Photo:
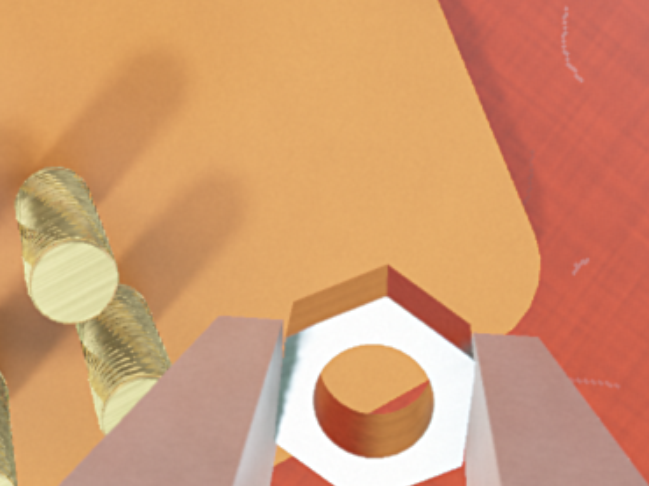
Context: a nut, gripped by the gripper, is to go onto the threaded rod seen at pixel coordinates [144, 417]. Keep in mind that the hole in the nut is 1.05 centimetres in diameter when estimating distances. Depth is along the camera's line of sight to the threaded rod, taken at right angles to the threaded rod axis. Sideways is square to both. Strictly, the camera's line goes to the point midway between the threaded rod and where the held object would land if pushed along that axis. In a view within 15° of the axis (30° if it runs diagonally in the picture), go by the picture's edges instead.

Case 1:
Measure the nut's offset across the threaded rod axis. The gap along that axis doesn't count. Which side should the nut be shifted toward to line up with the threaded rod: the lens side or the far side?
the far side
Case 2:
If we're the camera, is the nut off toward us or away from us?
toward us
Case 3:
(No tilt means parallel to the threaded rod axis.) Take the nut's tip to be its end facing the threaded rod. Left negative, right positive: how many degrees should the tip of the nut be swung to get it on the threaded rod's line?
-17°
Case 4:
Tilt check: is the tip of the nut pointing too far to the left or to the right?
right
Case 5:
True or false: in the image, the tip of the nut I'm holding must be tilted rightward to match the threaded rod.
False
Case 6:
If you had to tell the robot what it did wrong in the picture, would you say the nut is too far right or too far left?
I'd say it's too far right.
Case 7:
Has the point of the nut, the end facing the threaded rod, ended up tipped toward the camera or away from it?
Away from it
